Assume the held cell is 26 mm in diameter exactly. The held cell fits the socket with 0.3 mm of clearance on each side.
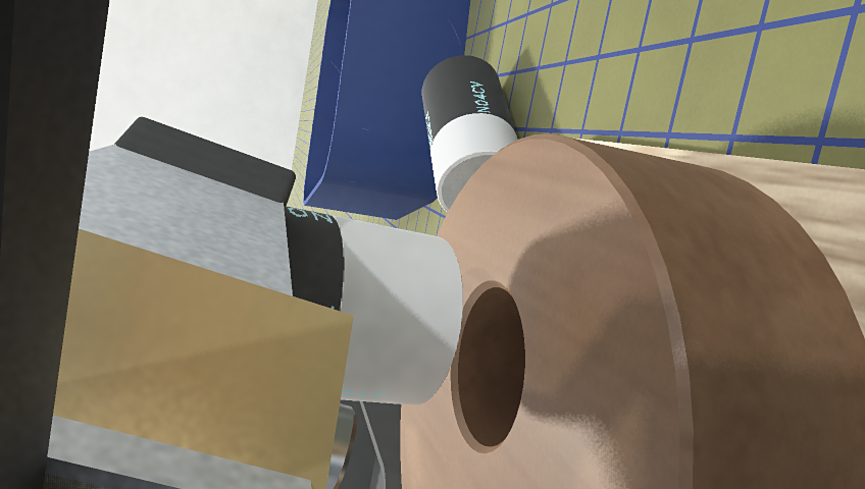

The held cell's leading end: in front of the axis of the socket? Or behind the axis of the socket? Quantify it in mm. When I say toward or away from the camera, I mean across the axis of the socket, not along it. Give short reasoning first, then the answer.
Leading end at [423, 319], socket at [483, 364]
Gap along the axis ≈ 13.5 mm
Pushed straight in, it lands at [502, 326]
Its miss has a component of 16.2 px toward the viewer
Scale that way ≈ 2.68 px/mm
Offset = 16.2 / 2.68 = 6.0 mm
Answer: 6.0 mm in front

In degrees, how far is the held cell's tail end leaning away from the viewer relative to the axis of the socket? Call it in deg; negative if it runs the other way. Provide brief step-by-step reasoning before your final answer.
Leading end at [423, 319]
10 mm back along its center line: [363, 311]
If it were straight, that would be at [361, 313]
The difference has a component of 1.5 px toward the viewer
At about 1.73 px/mm, that's 1.5 / 1.73 = 0.9 mm
Its tail end leans asin(0.9 / 10) = 5° that way, so its leading end points away from the viewer
Answer: -5

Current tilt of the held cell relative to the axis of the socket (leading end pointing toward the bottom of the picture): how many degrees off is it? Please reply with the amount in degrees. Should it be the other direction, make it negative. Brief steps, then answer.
Leading end at [423, 319]
10 mm back along its center line: [363, 311]
If it were straight, that would be at [361, 313]
The difference has a component of 2.5 px toward the top of the picture
At about 6.76 px/mm, that's 2.5 / 6.76 = 0.4 mm
Its tail end leans asin(0.4 / 10) = 2° that way, so its leading end points toward the bottom of the picture
Answer: +2

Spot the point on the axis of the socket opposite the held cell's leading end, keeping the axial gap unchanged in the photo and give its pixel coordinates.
[407, 359]
